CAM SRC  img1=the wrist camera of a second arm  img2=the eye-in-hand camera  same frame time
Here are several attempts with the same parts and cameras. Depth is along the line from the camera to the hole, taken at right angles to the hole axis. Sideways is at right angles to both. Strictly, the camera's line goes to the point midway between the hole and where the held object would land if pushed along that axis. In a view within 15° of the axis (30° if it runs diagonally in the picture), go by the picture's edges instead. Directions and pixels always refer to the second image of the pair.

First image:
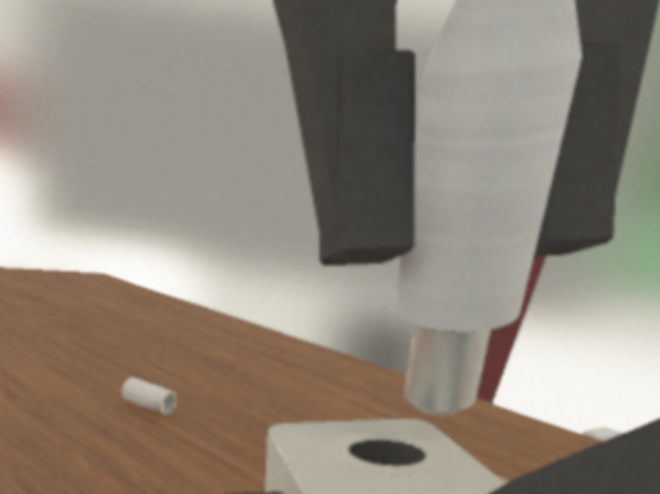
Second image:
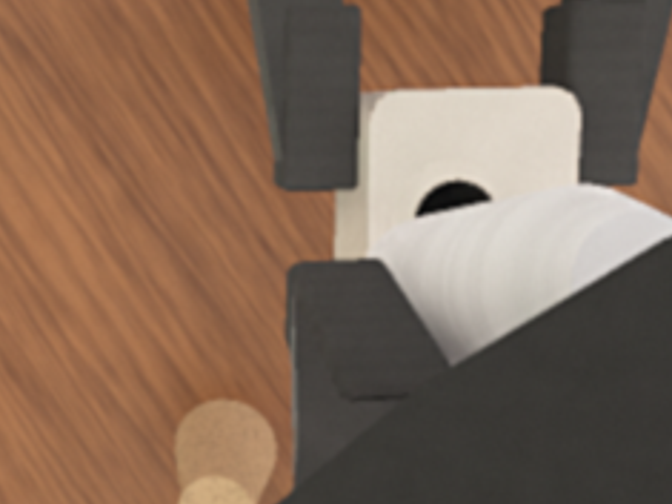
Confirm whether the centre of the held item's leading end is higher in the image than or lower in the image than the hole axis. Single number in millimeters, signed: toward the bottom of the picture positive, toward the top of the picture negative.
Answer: +10.7
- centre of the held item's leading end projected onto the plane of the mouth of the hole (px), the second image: [374, 285]
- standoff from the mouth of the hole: 3.9 mm

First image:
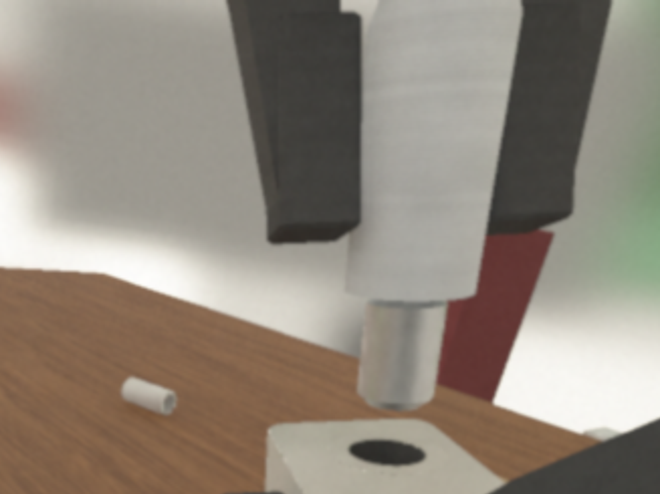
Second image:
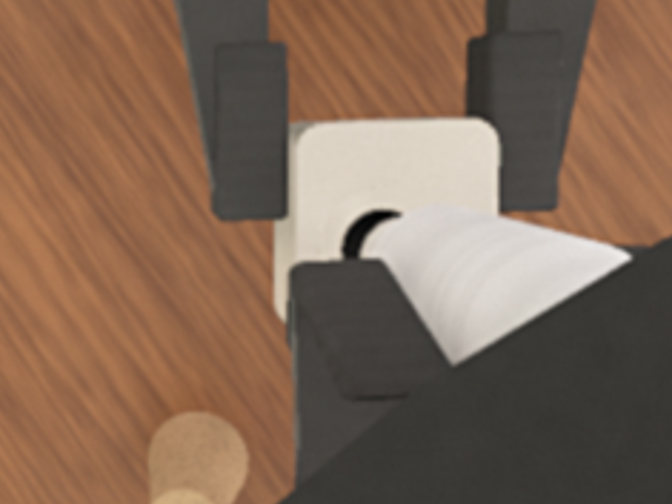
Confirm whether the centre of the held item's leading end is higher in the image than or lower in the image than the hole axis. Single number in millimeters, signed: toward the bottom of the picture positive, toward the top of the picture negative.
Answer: 0.0
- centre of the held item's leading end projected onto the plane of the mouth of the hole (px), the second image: [381, 248]
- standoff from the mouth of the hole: 6.8 mm

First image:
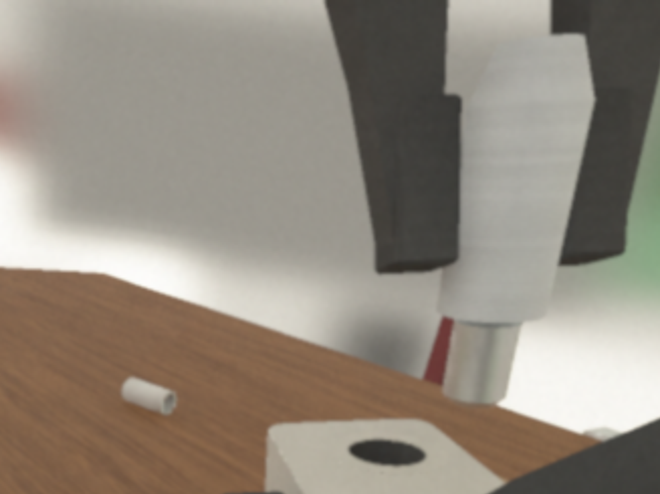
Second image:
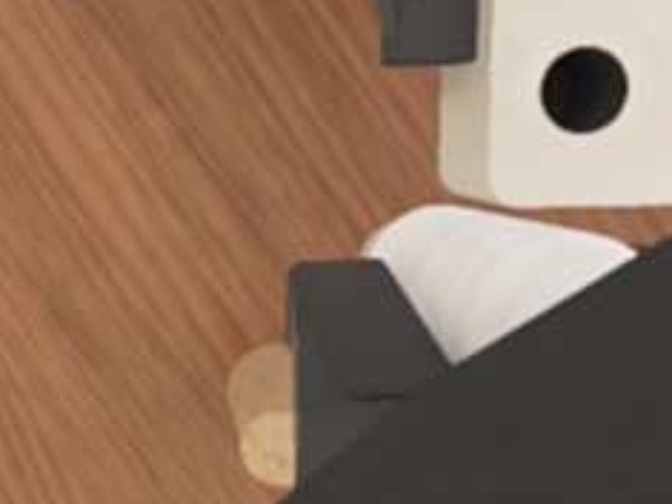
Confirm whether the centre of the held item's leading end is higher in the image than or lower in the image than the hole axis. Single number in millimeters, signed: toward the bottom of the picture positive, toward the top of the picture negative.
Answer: +22.1
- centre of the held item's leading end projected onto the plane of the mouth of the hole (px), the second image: [396, 260]
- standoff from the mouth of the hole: 0.2 mm

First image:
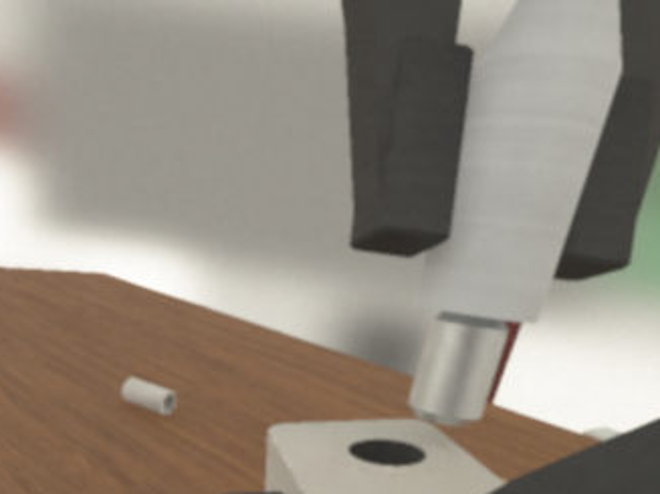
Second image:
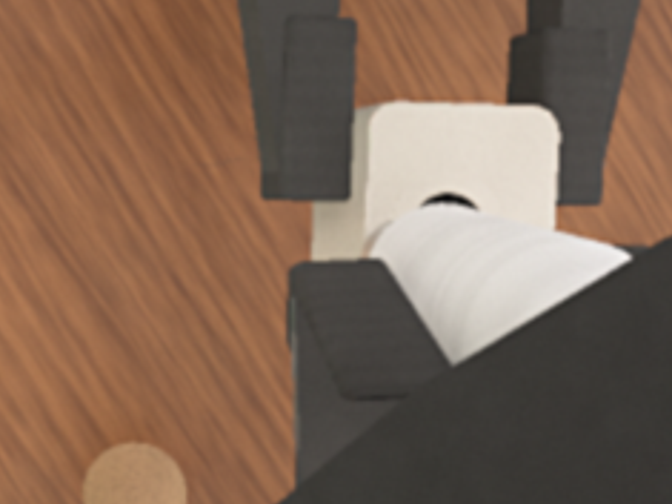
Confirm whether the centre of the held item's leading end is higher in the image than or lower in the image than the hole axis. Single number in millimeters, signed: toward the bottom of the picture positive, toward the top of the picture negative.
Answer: +3.4
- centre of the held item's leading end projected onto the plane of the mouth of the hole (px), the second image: [384, 254]
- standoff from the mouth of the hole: 3.4 mm

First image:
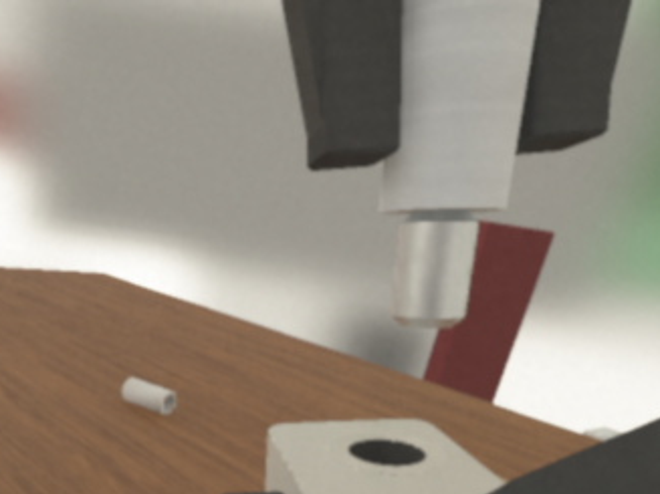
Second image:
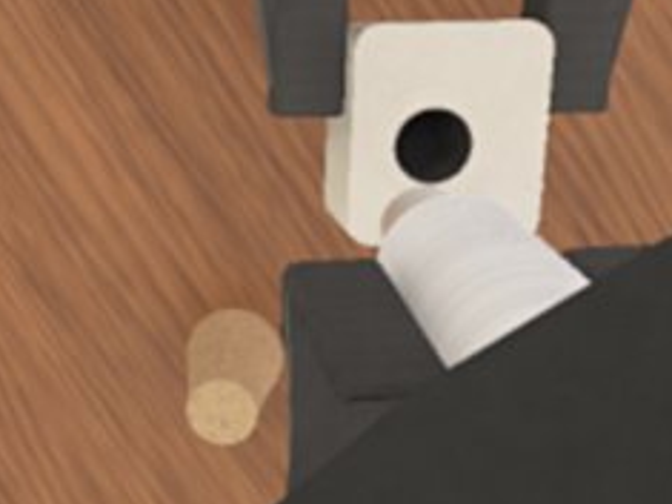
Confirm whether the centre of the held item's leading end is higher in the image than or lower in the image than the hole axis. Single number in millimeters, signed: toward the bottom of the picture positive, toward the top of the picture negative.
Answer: +8.4
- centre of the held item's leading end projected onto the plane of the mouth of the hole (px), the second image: [385, 197]
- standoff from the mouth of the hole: 15.1 mm

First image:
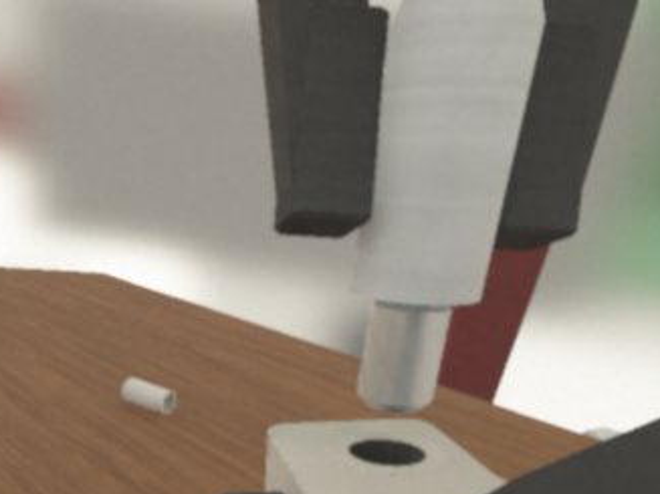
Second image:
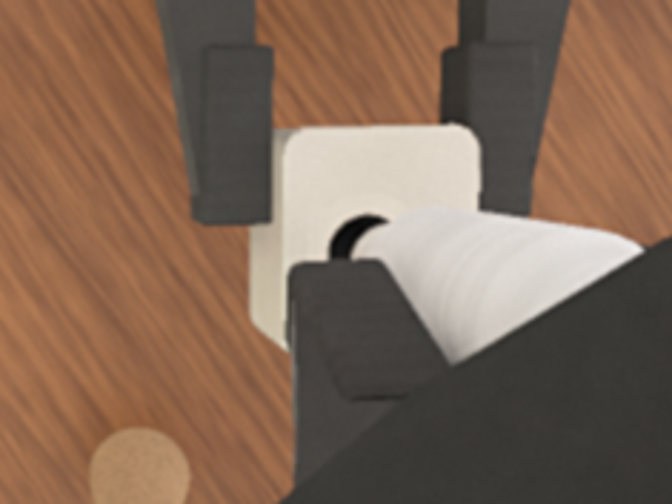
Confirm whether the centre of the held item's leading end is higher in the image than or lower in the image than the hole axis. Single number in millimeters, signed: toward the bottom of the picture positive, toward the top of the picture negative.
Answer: +0.2
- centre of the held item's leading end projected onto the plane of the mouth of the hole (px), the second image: [366, 255]
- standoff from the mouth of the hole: 6.4 mm
